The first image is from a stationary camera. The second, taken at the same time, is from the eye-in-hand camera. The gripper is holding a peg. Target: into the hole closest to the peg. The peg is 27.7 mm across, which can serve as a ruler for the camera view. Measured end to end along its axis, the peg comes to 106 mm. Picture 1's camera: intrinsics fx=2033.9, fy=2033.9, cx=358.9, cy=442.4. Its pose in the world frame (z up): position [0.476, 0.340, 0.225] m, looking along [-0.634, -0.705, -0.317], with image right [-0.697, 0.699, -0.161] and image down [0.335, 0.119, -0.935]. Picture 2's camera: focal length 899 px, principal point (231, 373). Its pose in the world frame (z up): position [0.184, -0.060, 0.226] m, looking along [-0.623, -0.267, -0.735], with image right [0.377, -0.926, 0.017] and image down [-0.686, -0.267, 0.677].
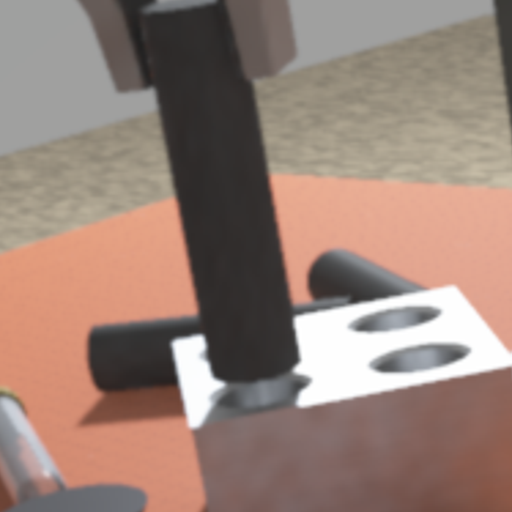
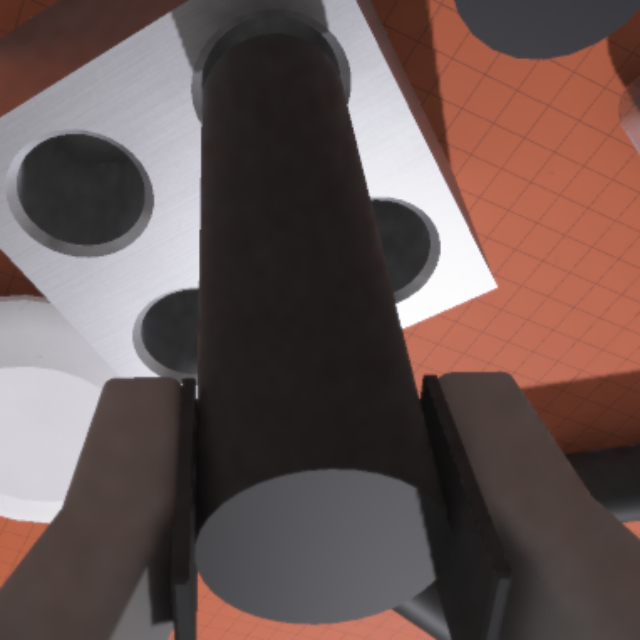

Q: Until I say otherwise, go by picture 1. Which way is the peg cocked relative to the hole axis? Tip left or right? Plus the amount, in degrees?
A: 0 degrees
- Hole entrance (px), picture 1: (260, 389)
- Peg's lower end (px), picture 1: (256, 368)
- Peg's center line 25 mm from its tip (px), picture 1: (241, 285)
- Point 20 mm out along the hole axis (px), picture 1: (248, 323)
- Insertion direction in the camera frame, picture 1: [0.16, 0.93, 0.32]
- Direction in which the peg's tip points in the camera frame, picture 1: [0.16, 0.93, 0.32]
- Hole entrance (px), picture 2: (271, 89)
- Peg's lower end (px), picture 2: (272, 103)
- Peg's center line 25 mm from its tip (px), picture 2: (280, 169)
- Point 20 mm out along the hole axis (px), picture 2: (276, 138)
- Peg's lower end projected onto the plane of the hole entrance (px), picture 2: (271, 89)
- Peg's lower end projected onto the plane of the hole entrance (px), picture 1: (260, 389)
